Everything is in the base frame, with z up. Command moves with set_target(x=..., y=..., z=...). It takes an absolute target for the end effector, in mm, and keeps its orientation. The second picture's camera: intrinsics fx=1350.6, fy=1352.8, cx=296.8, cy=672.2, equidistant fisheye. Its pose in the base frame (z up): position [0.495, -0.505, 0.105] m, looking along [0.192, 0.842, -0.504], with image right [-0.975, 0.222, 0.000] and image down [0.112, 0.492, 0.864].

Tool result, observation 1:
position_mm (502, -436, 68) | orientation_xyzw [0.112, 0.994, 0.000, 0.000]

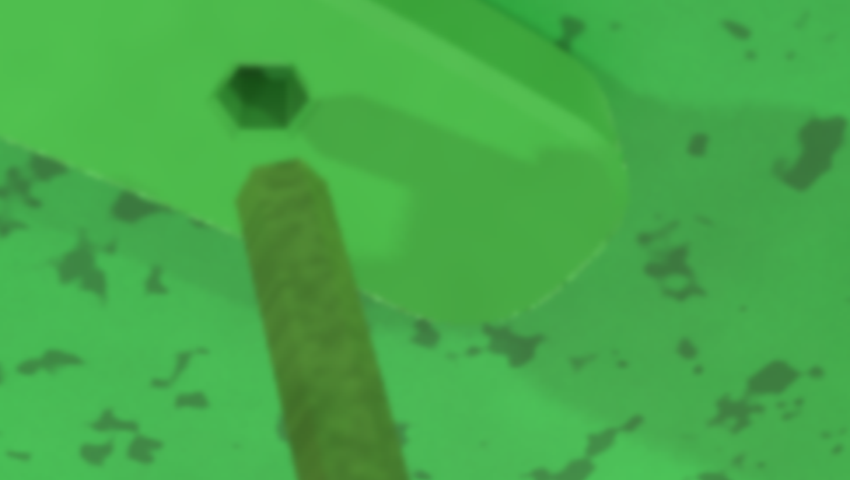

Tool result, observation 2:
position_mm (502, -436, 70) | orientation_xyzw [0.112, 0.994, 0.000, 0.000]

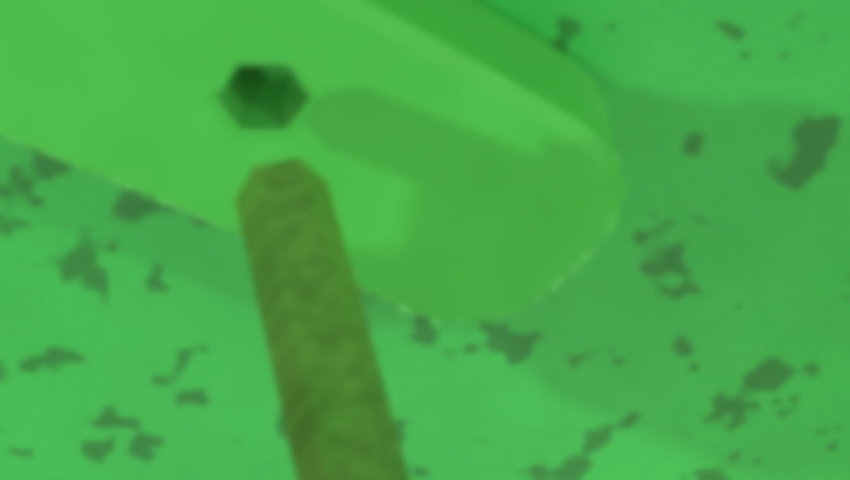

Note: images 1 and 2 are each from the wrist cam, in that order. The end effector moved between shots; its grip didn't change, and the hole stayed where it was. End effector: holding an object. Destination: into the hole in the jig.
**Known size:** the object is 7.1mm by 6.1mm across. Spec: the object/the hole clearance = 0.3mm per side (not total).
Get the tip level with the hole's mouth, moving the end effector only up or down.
set_target(x=502, y=-436, z=58)

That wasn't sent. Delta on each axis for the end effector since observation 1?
(0, 0, 2)
